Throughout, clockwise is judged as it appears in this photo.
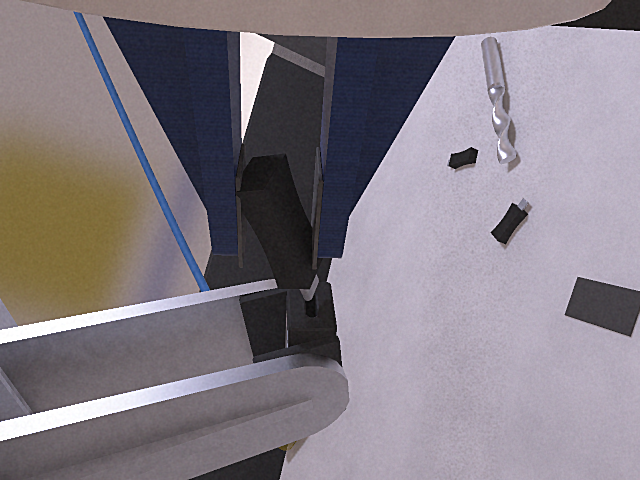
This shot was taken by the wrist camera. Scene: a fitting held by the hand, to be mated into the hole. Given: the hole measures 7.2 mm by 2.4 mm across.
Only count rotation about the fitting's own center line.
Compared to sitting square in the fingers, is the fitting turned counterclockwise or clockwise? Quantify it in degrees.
clockwise, 20°
